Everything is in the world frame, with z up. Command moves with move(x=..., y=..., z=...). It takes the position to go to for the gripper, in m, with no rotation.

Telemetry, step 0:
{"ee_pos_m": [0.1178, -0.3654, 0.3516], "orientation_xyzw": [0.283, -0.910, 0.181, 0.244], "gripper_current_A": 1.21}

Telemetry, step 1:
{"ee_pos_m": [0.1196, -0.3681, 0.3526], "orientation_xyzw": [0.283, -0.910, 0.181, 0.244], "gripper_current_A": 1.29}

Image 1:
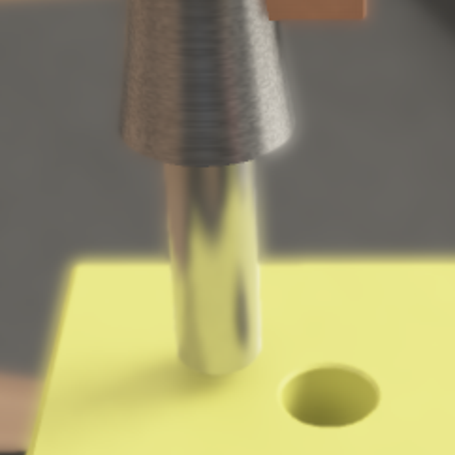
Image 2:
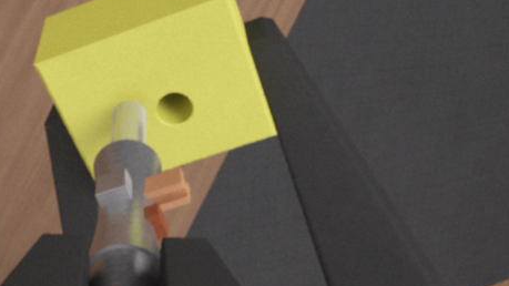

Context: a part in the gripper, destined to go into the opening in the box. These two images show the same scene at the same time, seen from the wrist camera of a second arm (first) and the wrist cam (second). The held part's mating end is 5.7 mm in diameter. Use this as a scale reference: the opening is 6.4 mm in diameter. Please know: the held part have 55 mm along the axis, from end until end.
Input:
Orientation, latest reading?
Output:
[0.283, -0.910, 0.181, 0.244]
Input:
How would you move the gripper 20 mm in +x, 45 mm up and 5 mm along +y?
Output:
move(x=0.1396, y=-0.3631, z=0.3976)
